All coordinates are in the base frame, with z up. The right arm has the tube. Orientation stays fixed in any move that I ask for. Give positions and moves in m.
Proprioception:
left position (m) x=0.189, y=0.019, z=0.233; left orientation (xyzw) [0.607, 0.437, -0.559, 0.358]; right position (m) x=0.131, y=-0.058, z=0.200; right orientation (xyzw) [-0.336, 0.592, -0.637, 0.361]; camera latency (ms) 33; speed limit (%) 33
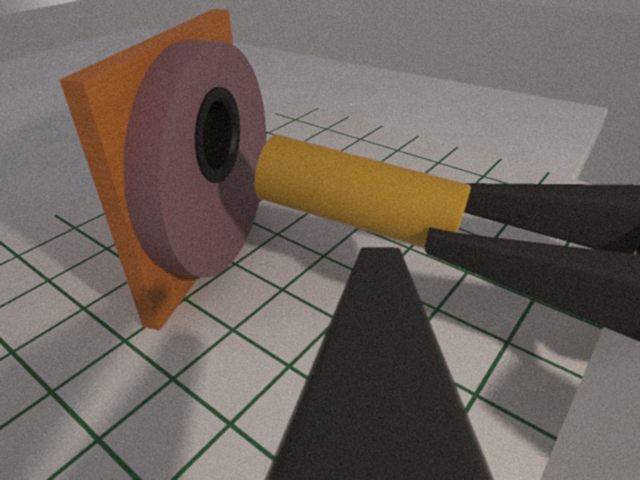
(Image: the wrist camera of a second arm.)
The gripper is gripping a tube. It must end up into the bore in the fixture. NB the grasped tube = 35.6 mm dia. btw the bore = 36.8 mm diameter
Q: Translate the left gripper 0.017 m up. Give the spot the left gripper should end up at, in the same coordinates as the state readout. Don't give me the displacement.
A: x=0.189, y=0.019, z=0.250
